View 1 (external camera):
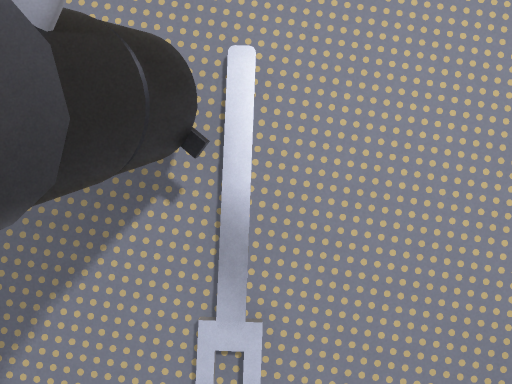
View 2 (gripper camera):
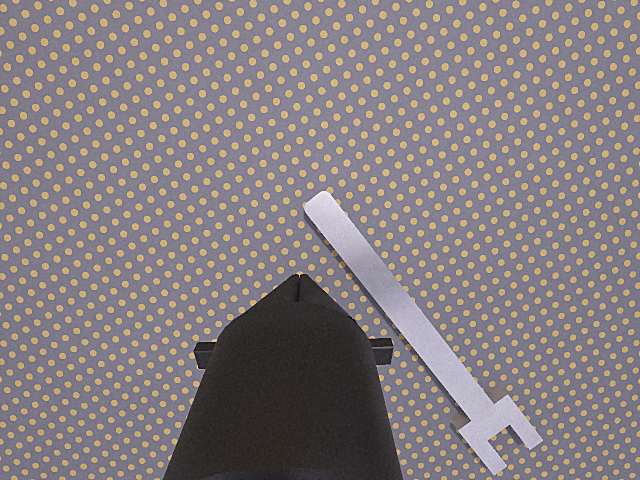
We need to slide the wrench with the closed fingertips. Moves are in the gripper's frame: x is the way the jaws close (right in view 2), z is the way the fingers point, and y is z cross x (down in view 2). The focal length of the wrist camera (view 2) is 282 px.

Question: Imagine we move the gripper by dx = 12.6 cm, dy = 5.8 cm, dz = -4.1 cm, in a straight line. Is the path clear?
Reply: Yes.
